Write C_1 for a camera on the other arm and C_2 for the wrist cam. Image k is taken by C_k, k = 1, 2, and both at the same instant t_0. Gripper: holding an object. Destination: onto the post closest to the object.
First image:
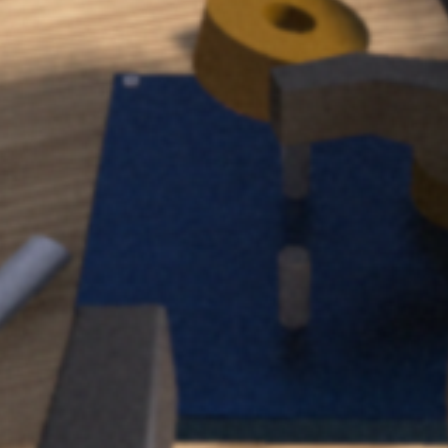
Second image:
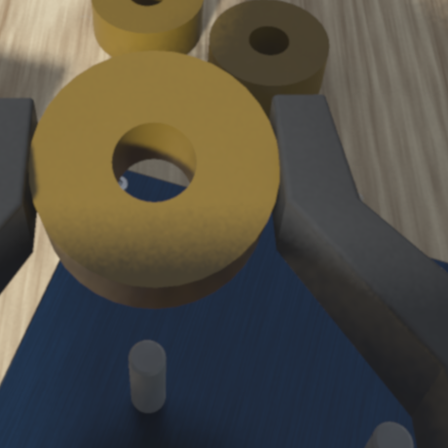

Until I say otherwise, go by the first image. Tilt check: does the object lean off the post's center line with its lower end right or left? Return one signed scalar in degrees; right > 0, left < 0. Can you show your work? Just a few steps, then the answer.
Lower end at (271, 79)
10 mm back along its center line: (284, 33)
If it were straight, that would be at (271, 35)
The difference has a component of 13.2 px right
At about 5.36 px/mm, that's 13.2 / 5.36 = 2.5 mm
Its tail end leans asin(2.5 / 10) = 14° that way, so its lower end points left
Answer: -14
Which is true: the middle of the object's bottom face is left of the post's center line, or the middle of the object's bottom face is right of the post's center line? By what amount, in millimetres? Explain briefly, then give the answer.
Lower end at (271, 79), post at (294, 255)
Gap along the axis ≈ 45.6 mm
Pushed straight on, it lands at (273, 255)
Its miss has a component of 20.9 px left
Scale that way ≈ 4.68 px/mm
Offset = 20.9 / 4.68 = 4.5 mm
Answer: Left, 4.5 mm
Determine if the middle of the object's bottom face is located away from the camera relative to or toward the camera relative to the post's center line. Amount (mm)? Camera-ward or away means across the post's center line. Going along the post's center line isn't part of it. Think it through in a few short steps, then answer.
The first image: lower end at (271, 79), post at (294, 255)
The second image: lower end at (153, 195), post at (147, 356)
Let g be the gap along the axis, d the offset away from the first image's camera, and s the offset to the right in the first image
s ≈ -4.5 mm
In the first image it looks 33.4 mm out along the axis: 0.73 g + 0.68 d + 0.01 s = 33.4
In the second image it looks 1.6 mm across the axis (right is positive): 0.94 d - 0.35 s = 1.6
Solving: g = 45.8 mm, d = 0.0 mm
Answer: 0.0 mm
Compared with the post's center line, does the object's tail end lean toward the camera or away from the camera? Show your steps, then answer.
Lower end at (271, 79)
10 mm back along its center line: (284, 33)
If it were straight, that would be at (271, 35)
The difference has a component of 2.8 px away from the camera
At about 3.1 px/mm, that's 2.8 / 3.1 = 0.9 mm
Its tail end leans asin(0.9 / 10) = 5° that way, so its lower end points toward the camera
Answer: Away
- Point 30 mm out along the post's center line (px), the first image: (294, 144)
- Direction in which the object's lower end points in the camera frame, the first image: [-0.25, 0.75, 0.61]
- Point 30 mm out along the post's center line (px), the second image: (144, 275)
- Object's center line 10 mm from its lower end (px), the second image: (154, 170)
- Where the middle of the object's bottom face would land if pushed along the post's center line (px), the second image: (155, 334)
